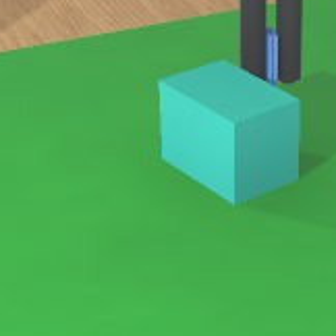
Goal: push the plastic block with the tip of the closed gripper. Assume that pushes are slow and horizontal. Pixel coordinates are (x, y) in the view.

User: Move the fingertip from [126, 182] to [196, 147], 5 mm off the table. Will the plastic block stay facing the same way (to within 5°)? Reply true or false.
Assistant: false

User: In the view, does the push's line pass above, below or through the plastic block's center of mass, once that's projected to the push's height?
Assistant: Above it

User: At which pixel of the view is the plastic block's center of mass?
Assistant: [228, 130]

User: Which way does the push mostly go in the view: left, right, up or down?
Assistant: right
